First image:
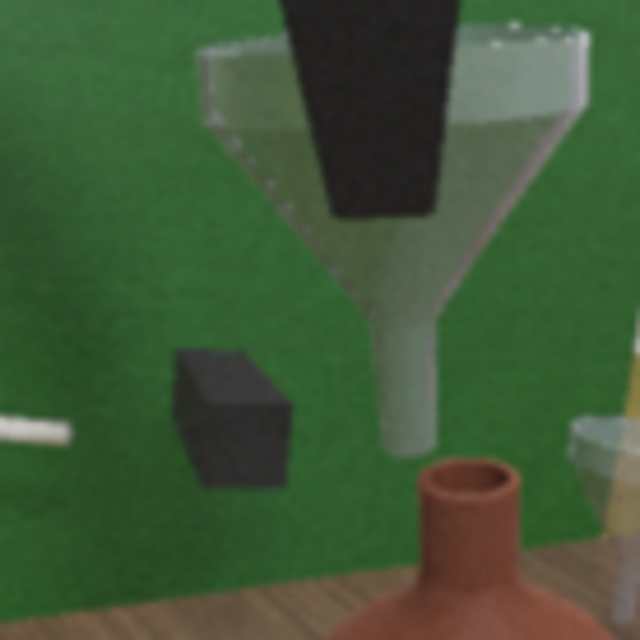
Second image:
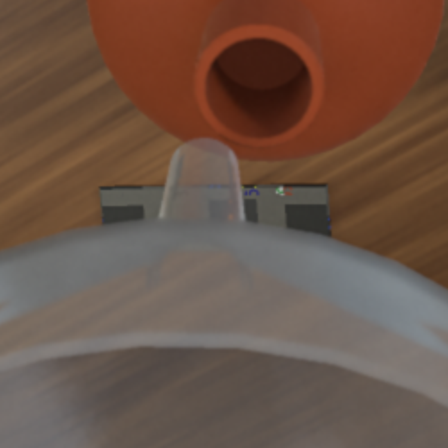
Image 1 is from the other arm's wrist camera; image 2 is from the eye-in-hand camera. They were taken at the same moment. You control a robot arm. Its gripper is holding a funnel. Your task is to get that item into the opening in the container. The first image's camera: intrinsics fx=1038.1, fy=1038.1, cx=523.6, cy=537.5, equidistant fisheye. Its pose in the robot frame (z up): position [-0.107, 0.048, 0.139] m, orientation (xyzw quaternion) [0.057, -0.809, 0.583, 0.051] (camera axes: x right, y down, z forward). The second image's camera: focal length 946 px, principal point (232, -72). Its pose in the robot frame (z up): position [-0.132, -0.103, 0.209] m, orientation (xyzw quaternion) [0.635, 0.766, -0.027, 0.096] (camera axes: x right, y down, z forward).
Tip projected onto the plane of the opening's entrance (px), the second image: (205, 157)
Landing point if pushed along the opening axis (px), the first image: (409, 462)
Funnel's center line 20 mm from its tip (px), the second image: (200, 265)
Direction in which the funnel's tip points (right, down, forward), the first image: [0.00, 0.86, 0.51]
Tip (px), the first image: (409, 445)
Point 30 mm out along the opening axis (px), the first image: (469, 298)

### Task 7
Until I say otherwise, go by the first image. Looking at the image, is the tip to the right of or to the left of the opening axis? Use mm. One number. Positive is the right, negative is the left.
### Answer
-10
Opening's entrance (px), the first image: (468, 477)
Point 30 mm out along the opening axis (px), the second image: (251, 212)

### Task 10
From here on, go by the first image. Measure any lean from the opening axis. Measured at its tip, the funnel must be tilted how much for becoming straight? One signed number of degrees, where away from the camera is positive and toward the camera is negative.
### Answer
-3.4°

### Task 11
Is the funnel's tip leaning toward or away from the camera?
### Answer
It's leaning away from the camera.
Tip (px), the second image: (204, 169)

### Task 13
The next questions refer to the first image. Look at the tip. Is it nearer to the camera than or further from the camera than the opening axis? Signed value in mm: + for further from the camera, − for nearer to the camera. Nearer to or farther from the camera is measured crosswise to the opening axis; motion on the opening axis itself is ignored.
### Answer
6

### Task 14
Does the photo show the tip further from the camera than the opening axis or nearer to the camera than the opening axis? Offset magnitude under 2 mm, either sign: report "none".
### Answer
Further

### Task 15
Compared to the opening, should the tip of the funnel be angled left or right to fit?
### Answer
Left.

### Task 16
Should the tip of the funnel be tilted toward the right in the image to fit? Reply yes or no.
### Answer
no
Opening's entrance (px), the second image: (258, 88)
